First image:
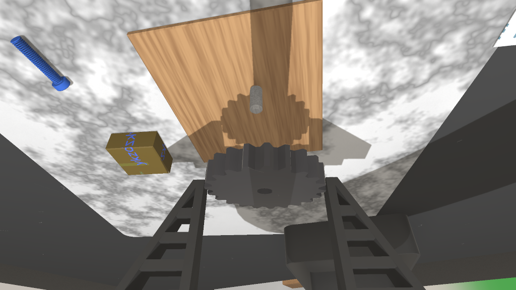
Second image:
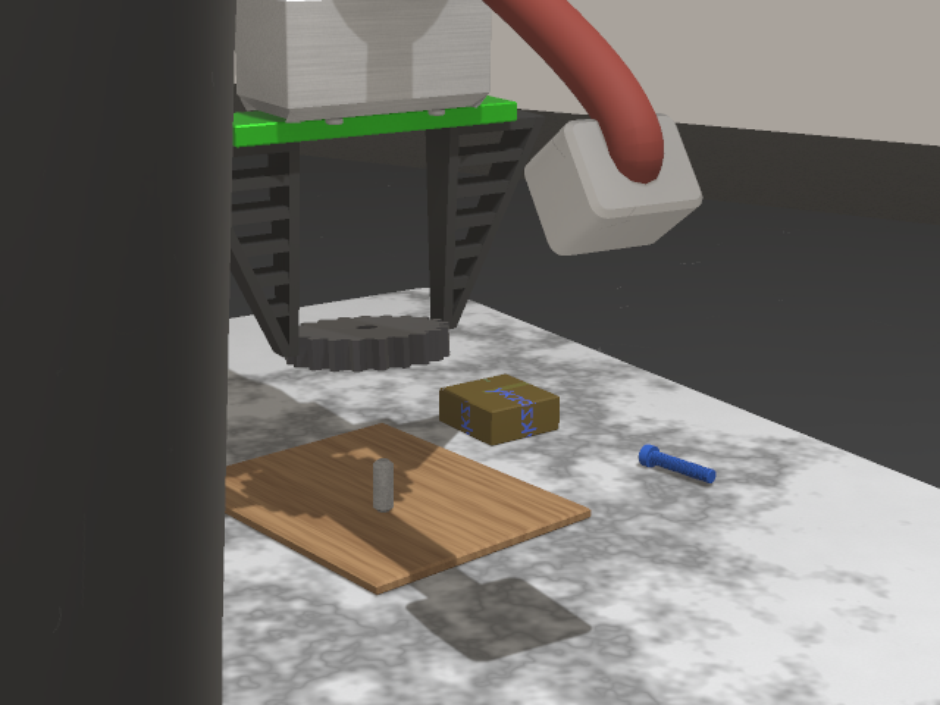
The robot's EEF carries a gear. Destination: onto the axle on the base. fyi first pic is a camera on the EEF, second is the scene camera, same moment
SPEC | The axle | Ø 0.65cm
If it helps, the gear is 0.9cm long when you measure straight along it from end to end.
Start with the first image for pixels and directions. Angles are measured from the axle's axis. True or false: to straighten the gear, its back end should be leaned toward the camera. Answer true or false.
true
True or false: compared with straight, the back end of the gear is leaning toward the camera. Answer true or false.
false
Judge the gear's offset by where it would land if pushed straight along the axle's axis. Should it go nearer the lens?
Yes
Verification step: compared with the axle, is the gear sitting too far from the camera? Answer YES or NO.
YES
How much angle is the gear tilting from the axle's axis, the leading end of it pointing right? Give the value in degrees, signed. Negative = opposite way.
2
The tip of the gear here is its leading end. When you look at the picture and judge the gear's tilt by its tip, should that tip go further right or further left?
The tip should go further left.
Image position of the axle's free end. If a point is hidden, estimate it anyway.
(256, 111)
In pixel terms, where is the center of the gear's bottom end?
(265, 171)
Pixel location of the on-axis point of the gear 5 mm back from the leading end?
(264, 181)
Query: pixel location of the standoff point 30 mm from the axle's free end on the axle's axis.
(256, 160)
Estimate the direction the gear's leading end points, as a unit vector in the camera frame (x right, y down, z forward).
[0.02, -0.87, 0.49]
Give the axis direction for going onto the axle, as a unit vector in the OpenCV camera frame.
[0.00, -0.80, 0.60]
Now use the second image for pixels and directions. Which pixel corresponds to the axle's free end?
(383, 460)
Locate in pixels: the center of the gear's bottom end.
(368, 357)
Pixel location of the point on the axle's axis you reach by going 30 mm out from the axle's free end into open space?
(382, 369)
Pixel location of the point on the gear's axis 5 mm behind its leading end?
(367, 341)
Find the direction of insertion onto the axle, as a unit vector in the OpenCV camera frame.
[-0.01, 0.96, 0.30]
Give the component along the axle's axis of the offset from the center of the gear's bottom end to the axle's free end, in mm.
34.0
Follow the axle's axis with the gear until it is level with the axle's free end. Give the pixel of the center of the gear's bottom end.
(369, 460)
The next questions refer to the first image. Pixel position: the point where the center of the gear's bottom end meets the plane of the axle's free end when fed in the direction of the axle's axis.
(263, 114)
